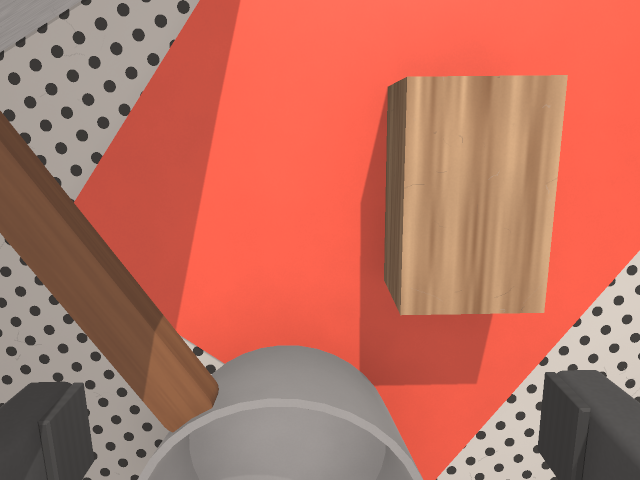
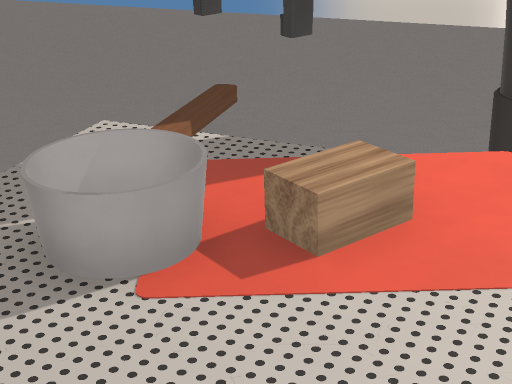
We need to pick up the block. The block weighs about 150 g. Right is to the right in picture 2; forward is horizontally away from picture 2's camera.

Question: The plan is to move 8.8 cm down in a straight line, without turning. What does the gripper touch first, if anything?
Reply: Nothing
